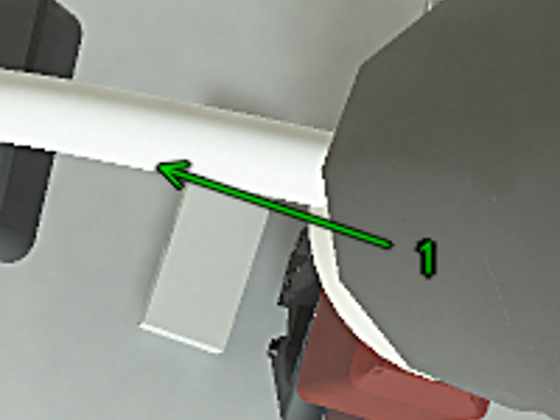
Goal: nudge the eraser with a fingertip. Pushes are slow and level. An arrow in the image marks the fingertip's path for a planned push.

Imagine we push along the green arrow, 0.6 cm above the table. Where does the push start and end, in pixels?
From (388, 245) to (161, 167)

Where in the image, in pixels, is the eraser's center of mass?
(212, 239)

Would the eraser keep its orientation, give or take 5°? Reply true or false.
false
